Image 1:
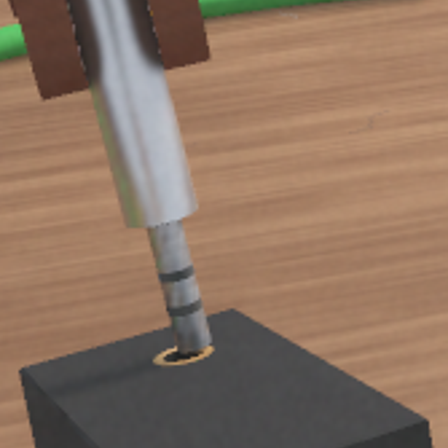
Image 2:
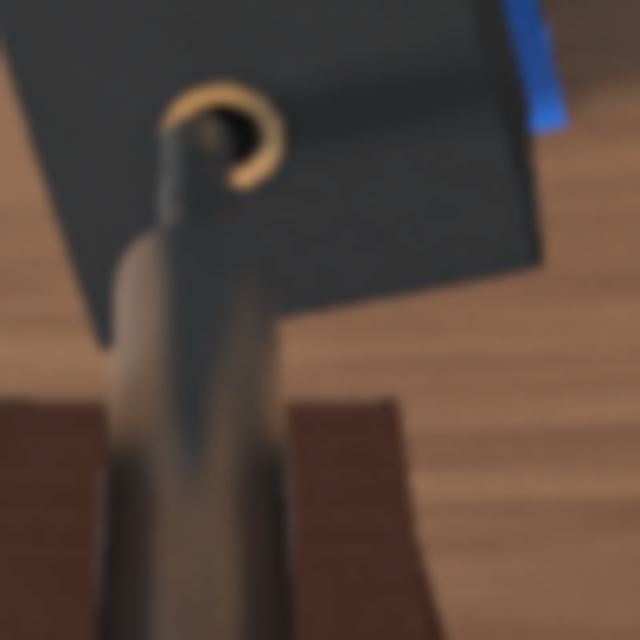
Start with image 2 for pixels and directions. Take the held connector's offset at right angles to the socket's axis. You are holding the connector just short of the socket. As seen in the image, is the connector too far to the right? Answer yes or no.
No

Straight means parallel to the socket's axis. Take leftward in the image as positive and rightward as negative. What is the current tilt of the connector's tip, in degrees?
3°

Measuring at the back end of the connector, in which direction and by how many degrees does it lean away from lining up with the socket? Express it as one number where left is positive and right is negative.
-3°
